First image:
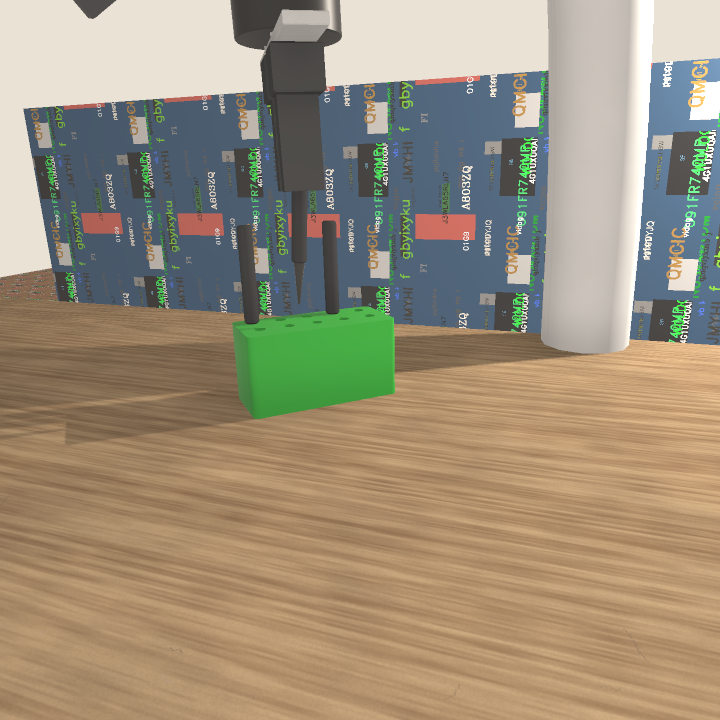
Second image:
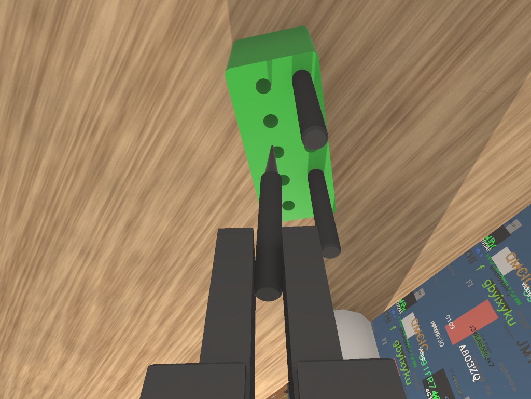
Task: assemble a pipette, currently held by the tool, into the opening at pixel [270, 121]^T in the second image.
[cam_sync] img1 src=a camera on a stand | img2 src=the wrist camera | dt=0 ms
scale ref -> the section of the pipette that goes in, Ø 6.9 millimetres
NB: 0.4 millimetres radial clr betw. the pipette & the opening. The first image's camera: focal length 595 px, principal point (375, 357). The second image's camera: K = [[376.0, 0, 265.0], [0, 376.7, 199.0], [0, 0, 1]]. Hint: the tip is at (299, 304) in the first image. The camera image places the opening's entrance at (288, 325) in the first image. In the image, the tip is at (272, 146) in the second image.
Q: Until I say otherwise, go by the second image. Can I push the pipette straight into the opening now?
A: Not yet. Tilt the pipette's rear end 3.2° toward the camera, pivoting on its tip. Shift the pipette 7.5 mm toward the camera. Then guide it straight in.

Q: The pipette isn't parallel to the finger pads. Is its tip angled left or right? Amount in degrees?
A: 2.6° right

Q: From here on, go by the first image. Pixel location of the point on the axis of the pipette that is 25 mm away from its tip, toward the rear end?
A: (299, 264)

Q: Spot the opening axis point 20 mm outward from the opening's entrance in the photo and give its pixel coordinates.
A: (286, 294)

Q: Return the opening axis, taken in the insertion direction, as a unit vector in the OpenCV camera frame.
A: [0.02, 0.95, 0.30]

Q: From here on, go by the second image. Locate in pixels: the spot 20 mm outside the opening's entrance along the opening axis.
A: (271, 139)

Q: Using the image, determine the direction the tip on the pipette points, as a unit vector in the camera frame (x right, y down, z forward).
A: [0.03, -0.64, 0.77]

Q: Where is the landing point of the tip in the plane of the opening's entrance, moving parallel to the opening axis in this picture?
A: (271, 134)

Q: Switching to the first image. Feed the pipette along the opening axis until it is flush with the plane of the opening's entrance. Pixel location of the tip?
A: (300, 324)

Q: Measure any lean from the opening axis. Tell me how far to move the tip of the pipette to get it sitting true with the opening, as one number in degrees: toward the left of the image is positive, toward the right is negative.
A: -3.4°

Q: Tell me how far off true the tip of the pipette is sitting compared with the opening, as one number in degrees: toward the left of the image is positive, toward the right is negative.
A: 3.4°

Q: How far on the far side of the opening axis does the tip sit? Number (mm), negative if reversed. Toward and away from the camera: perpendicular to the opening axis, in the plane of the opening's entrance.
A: 1.4

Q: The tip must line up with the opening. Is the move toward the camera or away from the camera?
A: Toward
